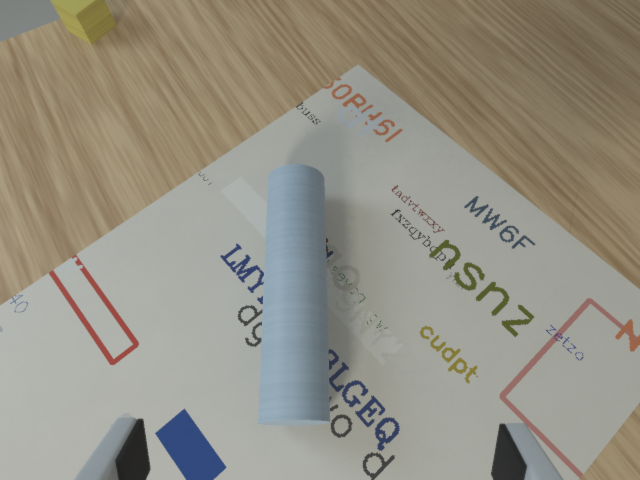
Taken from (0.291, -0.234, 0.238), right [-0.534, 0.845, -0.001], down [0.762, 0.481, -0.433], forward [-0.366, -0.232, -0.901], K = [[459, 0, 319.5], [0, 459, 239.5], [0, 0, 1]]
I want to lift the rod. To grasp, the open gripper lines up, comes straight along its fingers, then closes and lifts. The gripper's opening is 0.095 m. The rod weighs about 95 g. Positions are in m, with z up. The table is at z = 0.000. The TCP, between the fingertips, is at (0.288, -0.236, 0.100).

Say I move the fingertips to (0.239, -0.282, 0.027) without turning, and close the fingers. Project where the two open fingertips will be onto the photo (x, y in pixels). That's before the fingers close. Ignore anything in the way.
(195, 297) and (392, 300)

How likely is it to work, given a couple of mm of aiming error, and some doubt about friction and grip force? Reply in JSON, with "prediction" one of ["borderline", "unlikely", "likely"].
{"prediction": "likely"}

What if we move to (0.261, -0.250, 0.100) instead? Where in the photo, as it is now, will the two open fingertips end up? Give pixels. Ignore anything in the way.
(170, 335) and (484, 338)

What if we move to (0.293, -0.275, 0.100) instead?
(32, 382) and (360, 386)

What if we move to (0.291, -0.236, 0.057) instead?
(182, 457) and (449, 460)

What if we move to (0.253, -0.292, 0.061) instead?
(131, 287) and (364, 290)
